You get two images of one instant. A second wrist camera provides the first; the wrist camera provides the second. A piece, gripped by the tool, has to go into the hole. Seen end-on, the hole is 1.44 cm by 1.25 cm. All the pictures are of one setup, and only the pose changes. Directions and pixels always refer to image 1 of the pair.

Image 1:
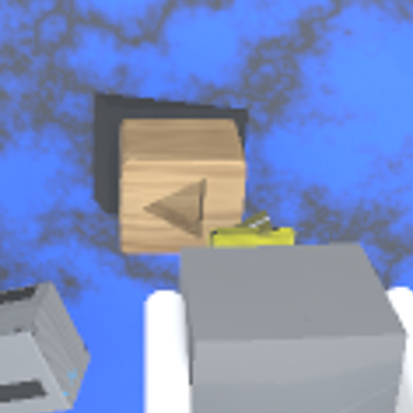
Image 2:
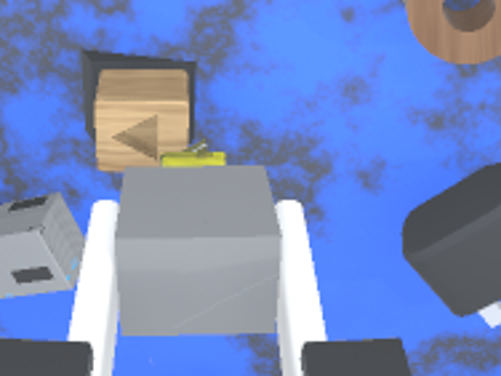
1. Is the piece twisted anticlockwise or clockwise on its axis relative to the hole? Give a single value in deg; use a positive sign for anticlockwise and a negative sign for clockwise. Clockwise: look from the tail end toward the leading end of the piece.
+2
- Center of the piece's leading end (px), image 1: (247,234)
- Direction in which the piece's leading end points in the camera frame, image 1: [-0.02, -0.36, 0.93]

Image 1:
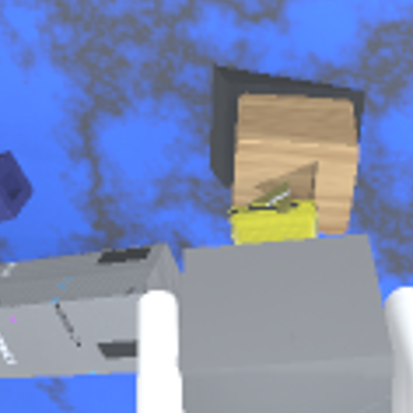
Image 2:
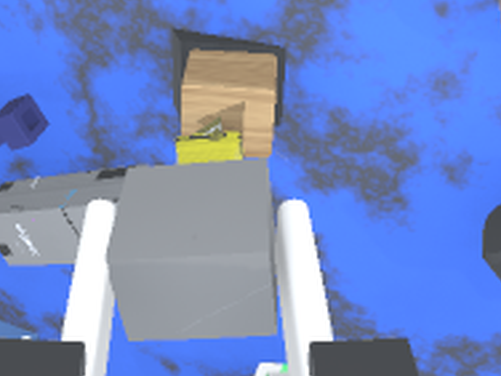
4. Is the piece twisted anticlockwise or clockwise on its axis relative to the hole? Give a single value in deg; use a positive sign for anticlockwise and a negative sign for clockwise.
+8
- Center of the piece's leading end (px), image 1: (272,205)
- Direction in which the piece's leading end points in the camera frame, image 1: [0.07, -0.50, 0.86]

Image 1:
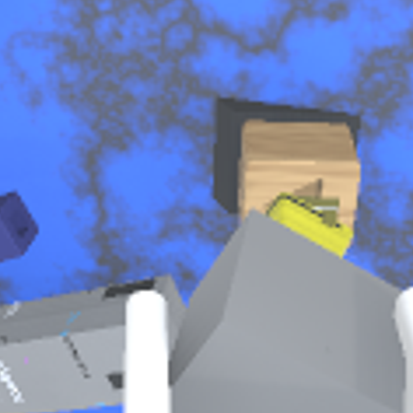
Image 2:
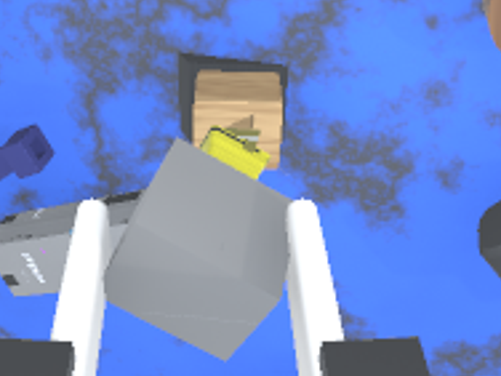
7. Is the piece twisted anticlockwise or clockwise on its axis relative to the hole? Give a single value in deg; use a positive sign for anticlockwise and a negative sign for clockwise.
-26
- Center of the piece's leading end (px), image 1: (310,210)
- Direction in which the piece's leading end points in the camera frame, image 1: [0.23, -0.48, 0.85]

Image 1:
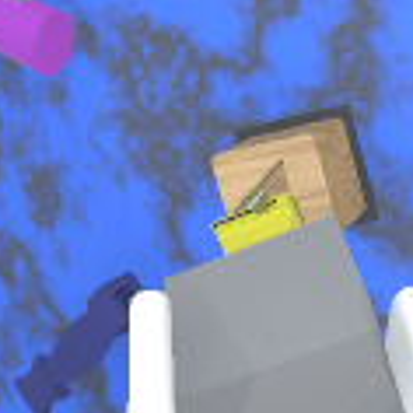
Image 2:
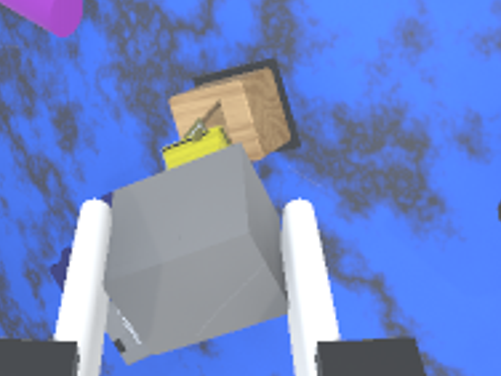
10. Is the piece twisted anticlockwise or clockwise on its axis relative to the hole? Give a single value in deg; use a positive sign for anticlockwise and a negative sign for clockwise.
+1
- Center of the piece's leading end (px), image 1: (255,207)
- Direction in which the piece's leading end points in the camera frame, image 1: [0.00, -0.49, 0.87]

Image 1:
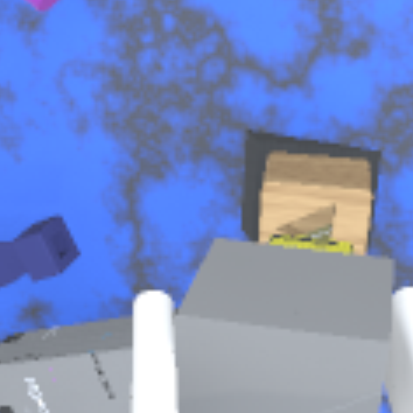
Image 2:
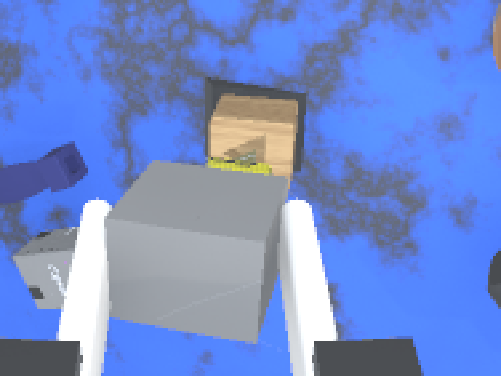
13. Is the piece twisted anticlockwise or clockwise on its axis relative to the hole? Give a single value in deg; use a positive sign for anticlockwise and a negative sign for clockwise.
0
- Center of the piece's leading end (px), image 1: (312,247)
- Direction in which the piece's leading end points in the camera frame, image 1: [0.26, -0.29, 0.92]

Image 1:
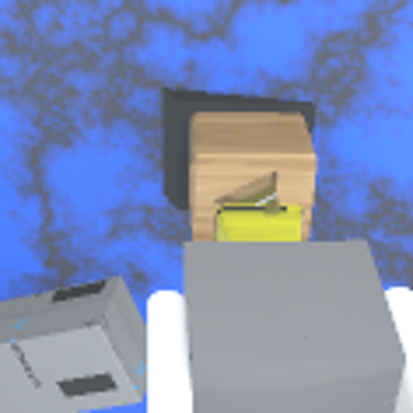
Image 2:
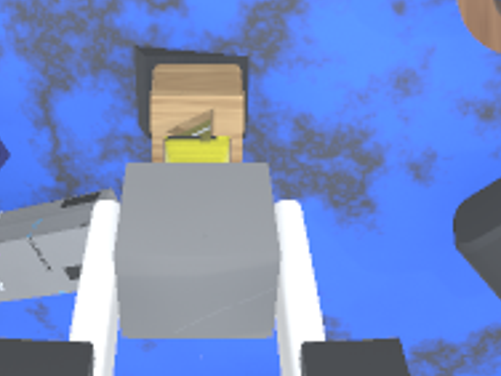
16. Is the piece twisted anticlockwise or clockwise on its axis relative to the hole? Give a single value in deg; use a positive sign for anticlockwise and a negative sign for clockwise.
0
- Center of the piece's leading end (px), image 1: (255,207)
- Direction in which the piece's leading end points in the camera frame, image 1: [0.00, -0.49, 0.87]
